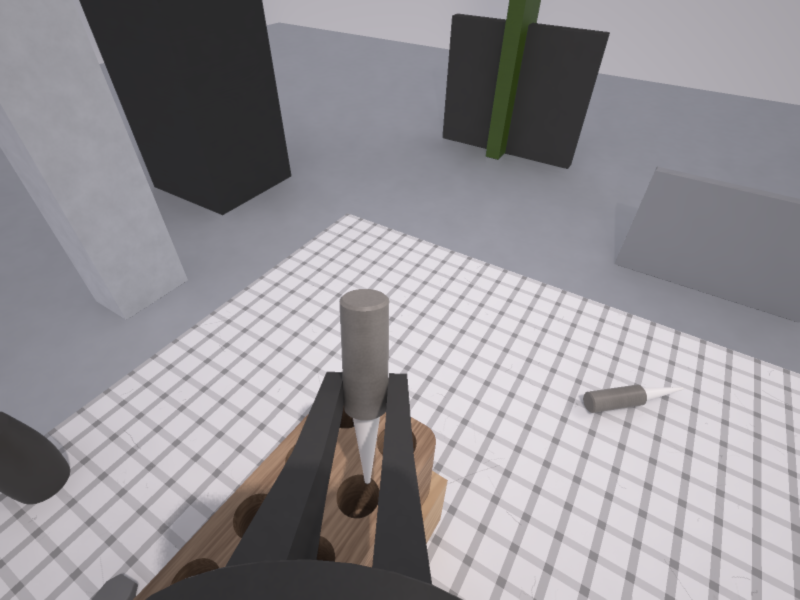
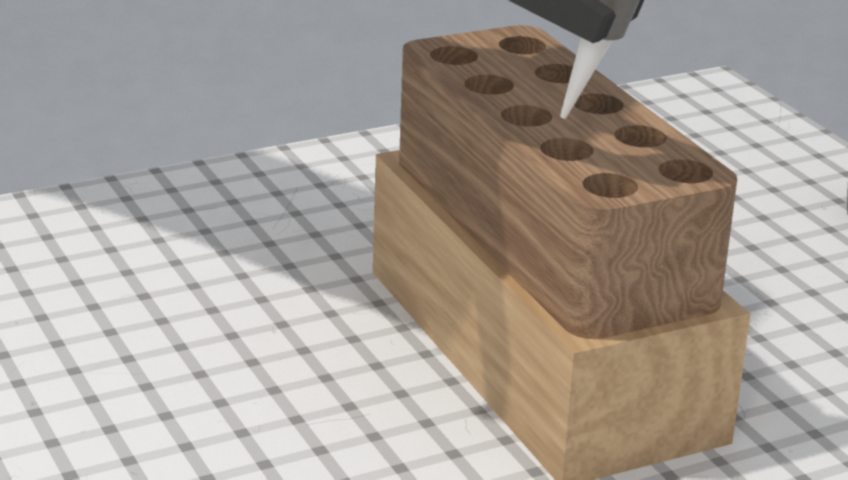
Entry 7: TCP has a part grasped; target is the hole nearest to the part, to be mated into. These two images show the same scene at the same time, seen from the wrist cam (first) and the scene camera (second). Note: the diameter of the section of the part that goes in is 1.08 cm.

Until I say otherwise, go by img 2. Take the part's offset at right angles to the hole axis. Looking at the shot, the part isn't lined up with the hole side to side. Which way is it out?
Left

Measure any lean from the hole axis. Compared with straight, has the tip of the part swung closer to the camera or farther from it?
farther

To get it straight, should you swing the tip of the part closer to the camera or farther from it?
closer

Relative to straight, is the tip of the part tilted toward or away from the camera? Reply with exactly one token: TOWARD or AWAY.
AWAY

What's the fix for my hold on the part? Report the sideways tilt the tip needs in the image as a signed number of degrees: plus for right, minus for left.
15.7°

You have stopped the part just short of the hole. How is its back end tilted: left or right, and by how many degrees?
Right, 15.7°

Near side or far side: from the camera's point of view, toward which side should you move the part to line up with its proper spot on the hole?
Far side

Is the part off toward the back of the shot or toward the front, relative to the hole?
Toward the front

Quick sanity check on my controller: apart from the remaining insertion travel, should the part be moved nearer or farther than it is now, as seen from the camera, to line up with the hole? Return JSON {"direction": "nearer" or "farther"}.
{"direction": "farther"}
